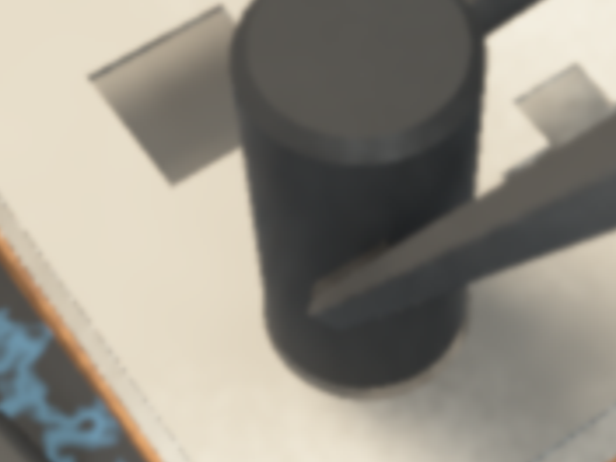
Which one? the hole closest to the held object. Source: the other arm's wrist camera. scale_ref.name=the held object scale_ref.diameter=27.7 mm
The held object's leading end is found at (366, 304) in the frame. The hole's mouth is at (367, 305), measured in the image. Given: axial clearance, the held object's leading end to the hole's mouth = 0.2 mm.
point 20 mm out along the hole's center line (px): (366, 234)
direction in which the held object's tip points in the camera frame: [-0.05, 0.47, 0.88]
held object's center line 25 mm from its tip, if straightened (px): (364, 213)
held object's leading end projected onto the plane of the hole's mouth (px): (366, 305)
